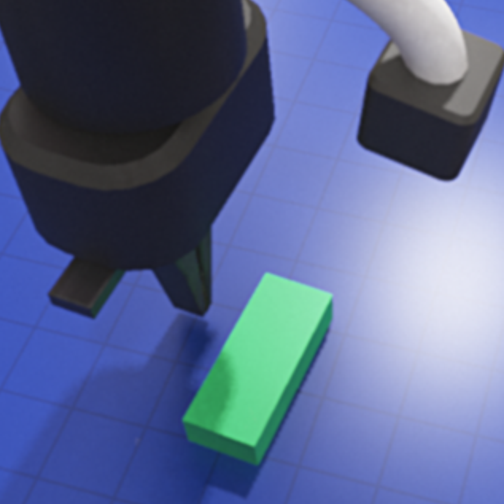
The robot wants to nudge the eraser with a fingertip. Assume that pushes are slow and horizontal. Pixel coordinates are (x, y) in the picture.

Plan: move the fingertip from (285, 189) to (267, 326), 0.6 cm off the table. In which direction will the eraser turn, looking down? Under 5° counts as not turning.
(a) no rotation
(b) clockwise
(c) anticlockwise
a

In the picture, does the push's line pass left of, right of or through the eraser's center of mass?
Through it

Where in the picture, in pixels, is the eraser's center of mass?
(262, 365)

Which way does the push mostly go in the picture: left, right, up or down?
down
